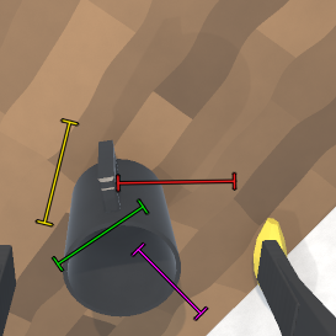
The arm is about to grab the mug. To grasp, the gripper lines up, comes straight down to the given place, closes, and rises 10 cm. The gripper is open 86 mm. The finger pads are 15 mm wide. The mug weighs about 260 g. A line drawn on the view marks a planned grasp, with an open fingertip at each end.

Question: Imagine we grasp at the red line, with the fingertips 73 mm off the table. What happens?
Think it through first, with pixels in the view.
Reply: Open fingertips: (118, 183) and (234, 181)
Way in: a finger hits the mug at (112, 202).
Answer: A finger hits the mug on the way in.
